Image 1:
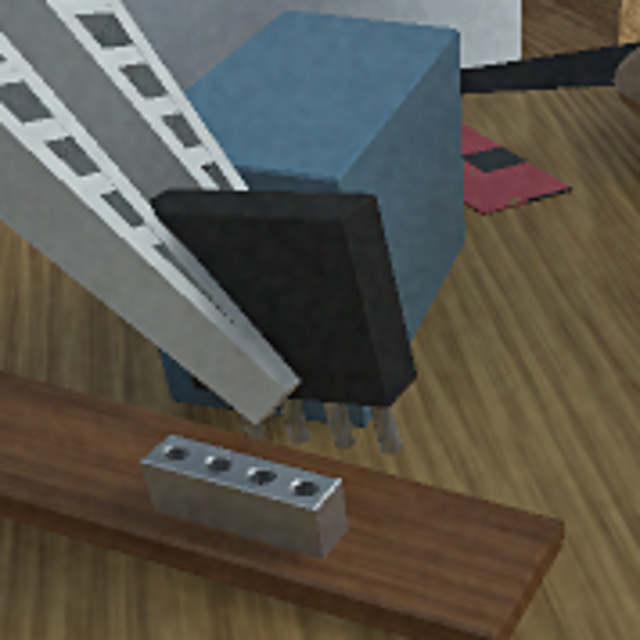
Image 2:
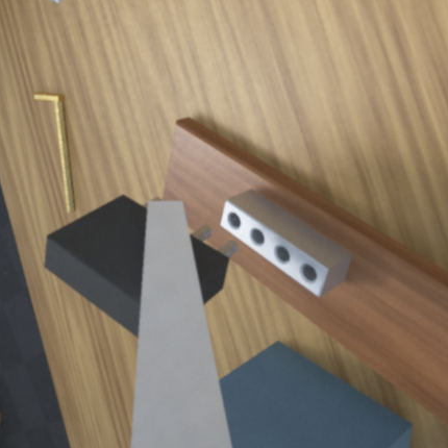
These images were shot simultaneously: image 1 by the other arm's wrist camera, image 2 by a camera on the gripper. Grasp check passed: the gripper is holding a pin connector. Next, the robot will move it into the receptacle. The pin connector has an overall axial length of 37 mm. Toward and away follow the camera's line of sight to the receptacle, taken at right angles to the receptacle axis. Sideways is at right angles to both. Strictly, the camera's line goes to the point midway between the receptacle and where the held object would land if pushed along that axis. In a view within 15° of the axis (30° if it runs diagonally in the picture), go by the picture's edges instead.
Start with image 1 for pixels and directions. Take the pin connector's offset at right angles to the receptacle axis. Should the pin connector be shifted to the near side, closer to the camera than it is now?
No

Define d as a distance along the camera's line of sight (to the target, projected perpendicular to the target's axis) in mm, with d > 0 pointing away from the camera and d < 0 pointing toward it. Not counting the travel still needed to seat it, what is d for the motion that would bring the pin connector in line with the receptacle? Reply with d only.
10

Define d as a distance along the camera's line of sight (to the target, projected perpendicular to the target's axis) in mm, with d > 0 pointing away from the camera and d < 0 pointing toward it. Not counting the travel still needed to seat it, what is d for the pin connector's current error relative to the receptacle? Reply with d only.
-10

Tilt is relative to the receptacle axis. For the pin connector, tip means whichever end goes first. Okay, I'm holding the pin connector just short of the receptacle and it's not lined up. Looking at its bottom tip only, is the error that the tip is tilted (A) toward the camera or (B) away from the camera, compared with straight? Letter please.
A

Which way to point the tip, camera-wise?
Away from the camera.

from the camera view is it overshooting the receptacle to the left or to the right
to the right

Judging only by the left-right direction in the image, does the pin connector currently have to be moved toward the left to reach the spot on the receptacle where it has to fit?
Yes

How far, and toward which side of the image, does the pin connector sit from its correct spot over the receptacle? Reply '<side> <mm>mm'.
right 13mm

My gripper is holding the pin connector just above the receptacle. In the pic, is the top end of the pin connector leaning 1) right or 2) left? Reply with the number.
2

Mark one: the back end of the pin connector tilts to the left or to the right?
left

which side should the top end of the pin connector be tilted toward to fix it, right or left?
right
